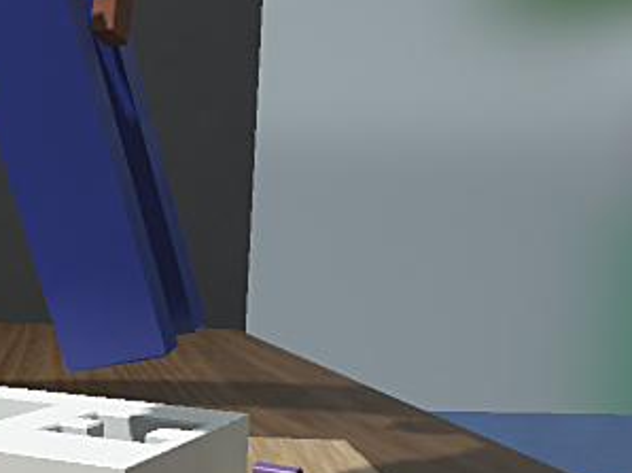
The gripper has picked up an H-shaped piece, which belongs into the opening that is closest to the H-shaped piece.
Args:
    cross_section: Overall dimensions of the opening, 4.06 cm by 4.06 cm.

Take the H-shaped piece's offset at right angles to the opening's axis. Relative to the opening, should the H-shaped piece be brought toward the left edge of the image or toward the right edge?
It should be brought toward the left edge.
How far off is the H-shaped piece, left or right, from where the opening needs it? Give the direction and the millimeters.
4 mm right
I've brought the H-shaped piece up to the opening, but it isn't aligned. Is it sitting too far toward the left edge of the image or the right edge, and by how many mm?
The right edge, 4 mm
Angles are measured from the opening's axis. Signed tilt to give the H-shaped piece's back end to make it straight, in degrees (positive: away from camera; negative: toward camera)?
+6°
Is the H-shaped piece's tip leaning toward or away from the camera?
It's leaning away from the camera.
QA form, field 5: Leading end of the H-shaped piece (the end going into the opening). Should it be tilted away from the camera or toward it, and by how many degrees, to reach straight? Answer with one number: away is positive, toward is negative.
-6°
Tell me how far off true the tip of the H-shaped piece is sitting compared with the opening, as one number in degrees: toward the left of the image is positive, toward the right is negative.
-18°
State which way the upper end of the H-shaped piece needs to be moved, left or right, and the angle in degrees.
Right, 18 degrees
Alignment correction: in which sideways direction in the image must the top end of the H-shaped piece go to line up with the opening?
Right
